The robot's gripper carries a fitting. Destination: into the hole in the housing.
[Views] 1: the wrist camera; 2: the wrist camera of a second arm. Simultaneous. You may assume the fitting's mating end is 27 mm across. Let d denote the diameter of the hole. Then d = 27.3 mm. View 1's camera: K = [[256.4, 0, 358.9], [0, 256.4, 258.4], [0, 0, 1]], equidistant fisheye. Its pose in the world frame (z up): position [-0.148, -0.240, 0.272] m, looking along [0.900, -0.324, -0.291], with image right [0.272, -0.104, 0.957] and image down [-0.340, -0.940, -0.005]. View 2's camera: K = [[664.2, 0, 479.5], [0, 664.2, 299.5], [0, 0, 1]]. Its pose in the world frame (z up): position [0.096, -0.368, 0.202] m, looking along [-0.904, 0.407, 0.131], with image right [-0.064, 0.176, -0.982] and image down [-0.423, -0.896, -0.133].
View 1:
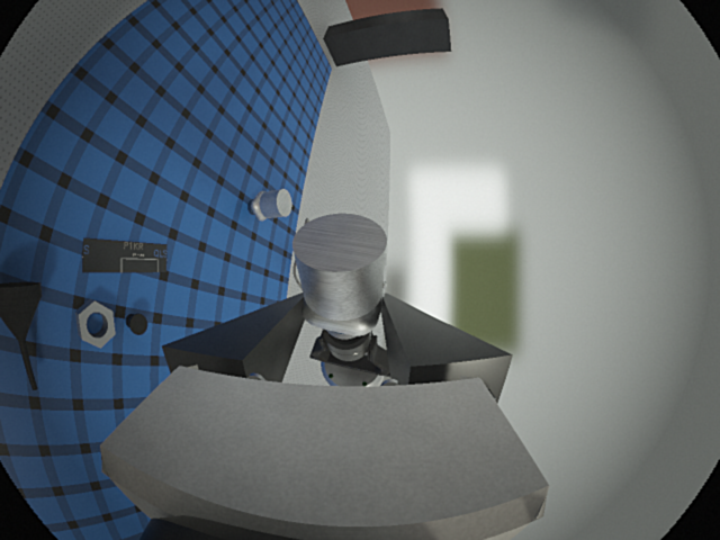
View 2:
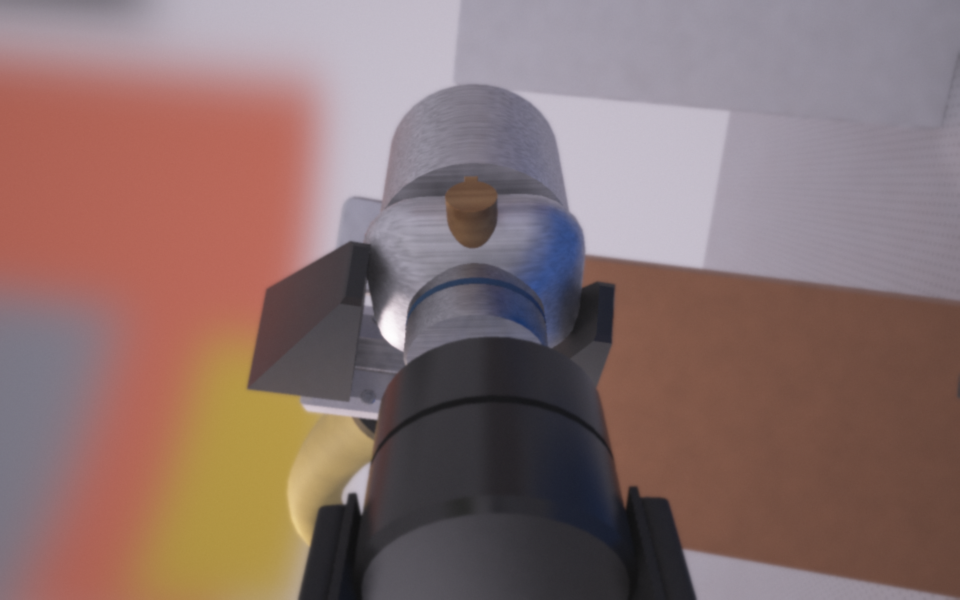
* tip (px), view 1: (345, 322)
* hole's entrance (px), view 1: (346, 327)
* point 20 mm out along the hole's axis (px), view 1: (343, 314)
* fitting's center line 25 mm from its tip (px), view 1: (343, 297)
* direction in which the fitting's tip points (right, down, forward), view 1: [0.00, 0.74, 0.67]
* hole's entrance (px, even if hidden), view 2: (490, 423)
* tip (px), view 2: (476, 363)
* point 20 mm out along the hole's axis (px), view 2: (488, 342)
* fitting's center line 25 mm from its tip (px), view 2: (475, 272)
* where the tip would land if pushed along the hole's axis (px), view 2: (476, 445)
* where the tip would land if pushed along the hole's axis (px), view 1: (347, 333)
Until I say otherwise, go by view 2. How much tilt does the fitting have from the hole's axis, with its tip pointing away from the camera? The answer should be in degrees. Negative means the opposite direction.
9
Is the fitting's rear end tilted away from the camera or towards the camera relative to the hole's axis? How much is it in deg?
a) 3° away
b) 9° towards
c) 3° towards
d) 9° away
b
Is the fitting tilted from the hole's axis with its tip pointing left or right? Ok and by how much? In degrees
0°
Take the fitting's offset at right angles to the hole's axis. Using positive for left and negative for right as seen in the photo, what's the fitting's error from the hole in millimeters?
+2 mm
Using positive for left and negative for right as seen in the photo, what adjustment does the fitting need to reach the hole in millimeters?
-2 mm
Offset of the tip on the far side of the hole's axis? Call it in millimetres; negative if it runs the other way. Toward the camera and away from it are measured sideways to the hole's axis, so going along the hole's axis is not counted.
5
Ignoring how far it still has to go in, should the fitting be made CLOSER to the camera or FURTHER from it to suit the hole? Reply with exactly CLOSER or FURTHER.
CLOSER
